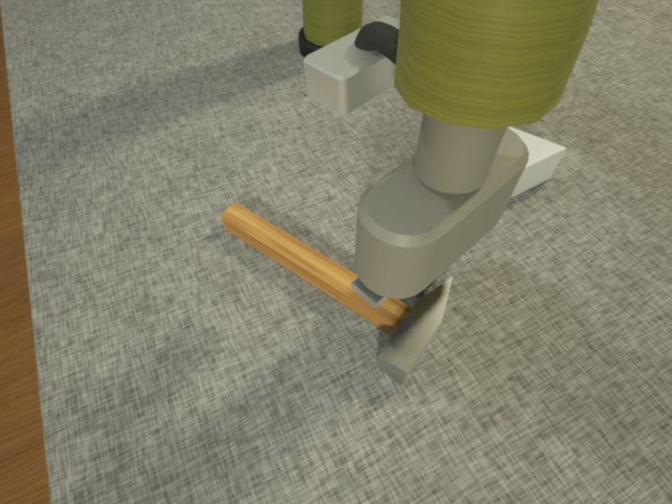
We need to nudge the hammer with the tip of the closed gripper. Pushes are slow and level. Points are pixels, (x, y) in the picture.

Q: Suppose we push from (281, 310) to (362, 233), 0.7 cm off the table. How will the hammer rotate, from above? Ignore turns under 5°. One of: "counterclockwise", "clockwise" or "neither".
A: clockwise
